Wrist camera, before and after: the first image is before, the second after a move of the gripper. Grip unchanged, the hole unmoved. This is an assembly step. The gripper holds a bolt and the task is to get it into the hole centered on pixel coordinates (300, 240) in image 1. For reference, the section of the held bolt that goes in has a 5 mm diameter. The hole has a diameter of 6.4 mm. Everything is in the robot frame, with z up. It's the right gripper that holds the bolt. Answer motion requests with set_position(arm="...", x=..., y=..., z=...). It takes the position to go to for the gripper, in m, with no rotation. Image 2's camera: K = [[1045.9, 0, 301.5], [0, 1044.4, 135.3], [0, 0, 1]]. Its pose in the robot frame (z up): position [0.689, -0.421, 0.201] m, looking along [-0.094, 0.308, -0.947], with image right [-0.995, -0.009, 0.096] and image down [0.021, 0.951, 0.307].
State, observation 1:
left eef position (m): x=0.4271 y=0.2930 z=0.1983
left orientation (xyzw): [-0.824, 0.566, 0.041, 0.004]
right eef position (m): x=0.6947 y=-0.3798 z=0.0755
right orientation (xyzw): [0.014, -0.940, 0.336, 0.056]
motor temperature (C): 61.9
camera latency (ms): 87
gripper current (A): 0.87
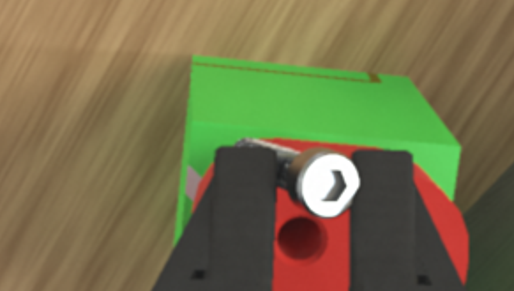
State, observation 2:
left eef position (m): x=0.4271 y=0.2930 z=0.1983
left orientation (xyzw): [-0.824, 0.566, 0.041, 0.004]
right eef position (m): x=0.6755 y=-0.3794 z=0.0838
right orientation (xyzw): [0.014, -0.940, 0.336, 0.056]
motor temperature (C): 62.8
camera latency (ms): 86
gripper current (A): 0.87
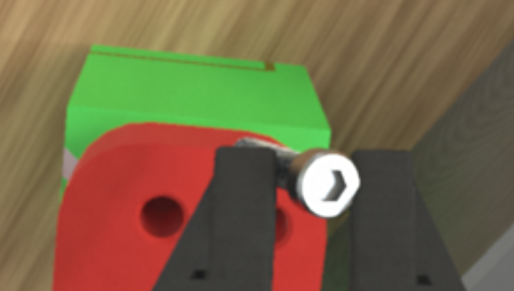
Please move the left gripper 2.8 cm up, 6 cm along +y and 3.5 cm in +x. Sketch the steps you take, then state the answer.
Now at x=0.4271 y=0.2930 z=0.1983
Move by x=0.0350 y=0.0600 z=0.0280
x: 0.4271 + 0.0350 = 0.4621
y: 0.2930 + 0.0600 = 0.3530
z: 0.1983 + 0.0280 = 0.2263
So: set_position(arm="left", x=0.4621, y=0.3530, z=0.2263)
